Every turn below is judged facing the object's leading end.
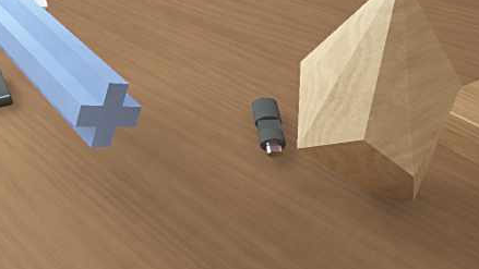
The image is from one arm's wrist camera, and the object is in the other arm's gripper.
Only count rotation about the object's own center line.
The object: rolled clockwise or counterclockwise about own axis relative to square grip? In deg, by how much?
clockwise, 15.8 degrees
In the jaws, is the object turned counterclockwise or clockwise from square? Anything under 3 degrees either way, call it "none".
clockwise
